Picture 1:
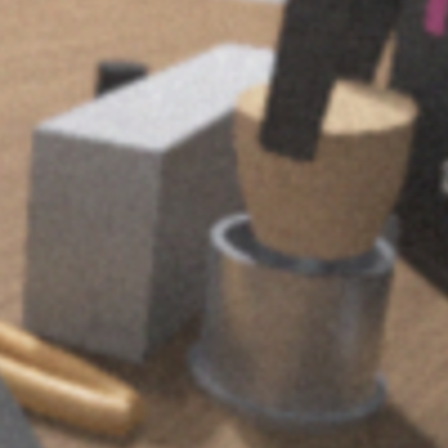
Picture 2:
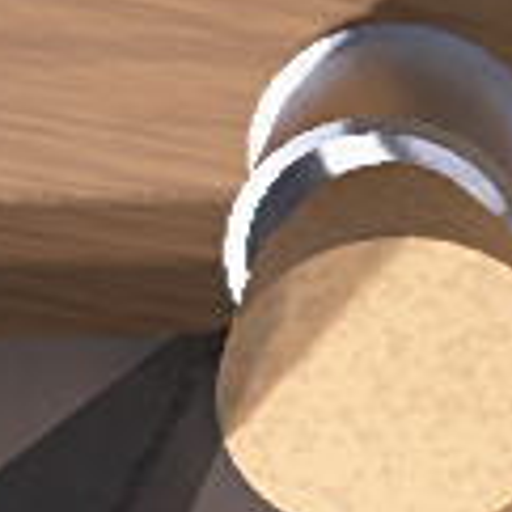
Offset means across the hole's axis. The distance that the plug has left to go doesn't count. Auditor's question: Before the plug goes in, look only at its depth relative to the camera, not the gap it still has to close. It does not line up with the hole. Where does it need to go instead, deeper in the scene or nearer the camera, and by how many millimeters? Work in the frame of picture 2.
Deeper in the scene, 2.0 mm
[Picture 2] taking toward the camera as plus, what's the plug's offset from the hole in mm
+2.0 mm
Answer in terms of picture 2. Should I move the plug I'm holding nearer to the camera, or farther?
I should move it farther.
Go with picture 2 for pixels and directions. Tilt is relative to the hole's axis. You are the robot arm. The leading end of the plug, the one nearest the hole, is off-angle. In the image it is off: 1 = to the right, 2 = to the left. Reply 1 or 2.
2
